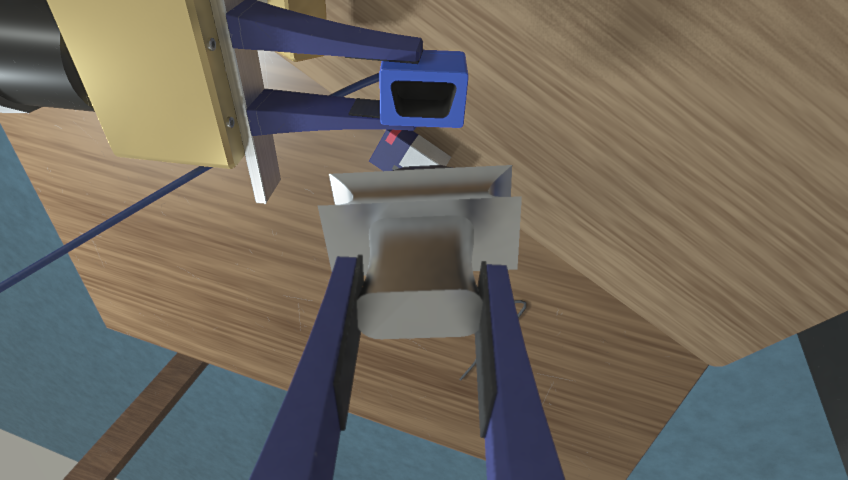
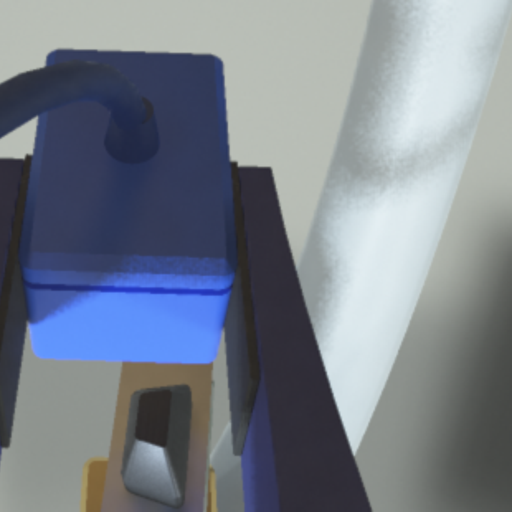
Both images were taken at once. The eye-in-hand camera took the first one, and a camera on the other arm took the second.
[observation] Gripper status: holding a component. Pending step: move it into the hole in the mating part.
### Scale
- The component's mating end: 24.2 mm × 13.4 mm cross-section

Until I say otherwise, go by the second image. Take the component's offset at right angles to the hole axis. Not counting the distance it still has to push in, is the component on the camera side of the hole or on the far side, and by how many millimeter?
On the far side, 0.8 mm.

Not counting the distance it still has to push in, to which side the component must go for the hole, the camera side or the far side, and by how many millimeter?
To the camera side, 0.8 mm.

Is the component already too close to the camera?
No

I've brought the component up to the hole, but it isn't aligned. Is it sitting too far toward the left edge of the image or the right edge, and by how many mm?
The right edge, 6.3 mm

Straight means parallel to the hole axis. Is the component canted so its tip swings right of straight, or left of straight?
Left

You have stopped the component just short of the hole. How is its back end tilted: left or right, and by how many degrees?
Right, 6°

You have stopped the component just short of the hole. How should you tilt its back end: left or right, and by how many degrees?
Left, 6°
